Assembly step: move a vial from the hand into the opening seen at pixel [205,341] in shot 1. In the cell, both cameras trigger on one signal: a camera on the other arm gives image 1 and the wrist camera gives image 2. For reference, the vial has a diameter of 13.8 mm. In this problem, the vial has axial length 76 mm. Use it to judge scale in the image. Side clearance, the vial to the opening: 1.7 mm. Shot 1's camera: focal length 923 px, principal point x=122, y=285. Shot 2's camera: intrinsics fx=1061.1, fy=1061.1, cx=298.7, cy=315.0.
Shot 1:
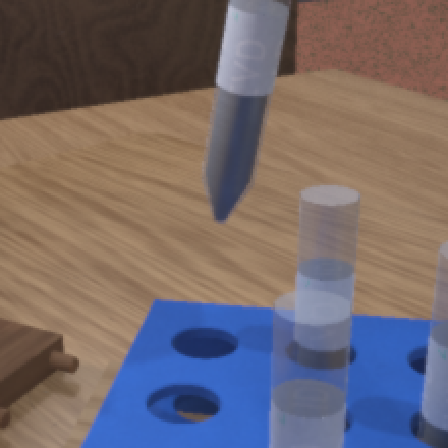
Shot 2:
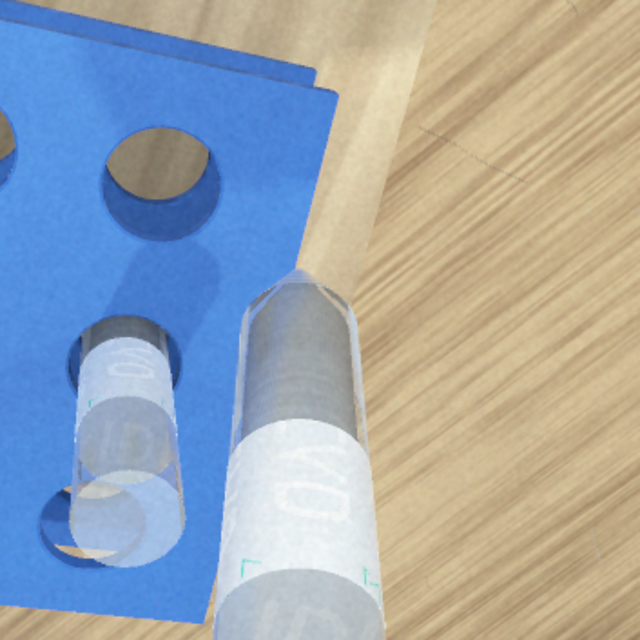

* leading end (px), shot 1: x=219, y=220
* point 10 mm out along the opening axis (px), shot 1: x=205, y=307
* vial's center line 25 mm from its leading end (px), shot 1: x=235, y=134
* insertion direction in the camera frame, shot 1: [0.04, 0.91, 0.42]
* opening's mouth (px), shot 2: x=161, y=186
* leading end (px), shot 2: x=299, y=280
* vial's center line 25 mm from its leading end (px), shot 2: x=299, y=396
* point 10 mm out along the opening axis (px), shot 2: x=164, y=207
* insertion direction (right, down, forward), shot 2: [-0.16, -0.39, 0.91]
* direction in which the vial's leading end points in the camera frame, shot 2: [0.00, -0.52, 0.85]
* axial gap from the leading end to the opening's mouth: 28 mm
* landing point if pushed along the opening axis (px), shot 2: x=270, y=214
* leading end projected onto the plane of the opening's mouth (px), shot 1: x=219, y=313
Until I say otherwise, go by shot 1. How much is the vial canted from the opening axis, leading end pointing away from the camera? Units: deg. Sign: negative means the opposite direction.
8
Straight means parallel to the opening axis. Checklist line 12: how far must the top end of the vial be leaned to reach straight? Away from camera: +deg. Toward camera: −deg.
8°
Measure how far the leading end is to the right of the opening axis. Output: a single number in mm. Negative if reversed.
4
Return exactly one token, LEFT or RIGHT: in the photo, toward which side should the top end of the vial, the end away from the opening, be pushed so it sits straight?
LEFT
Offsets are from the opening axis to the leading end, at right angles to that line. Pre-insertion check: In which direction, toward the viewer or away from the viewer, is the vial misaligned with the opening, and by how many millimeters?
Away from the viewer, 16 mm
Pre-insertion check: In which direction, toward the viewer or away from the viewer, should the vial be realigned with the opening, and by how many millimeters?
Toward the viewer, 16 mm
